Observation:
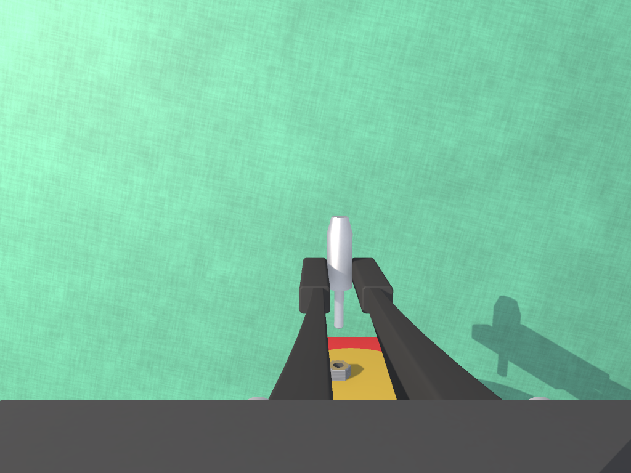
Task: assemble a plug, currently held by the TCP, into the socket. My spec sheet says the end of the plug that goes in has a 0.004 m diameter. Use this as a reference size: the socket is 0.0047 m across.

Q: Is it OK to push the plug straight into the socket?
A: Yes. It's lined up and straight, so push it straight in.
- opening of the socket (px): (338, 365)
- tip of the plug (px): (338, 327)
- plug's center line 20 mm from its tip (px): (339, 282)
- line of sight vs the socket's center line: 63°
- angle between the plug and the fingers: 89°
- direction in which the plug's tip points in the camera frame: [0.00, 0.99, 0.17]
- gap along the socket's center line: 17 mm
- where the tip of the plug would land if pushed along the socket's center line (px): (338, 364)
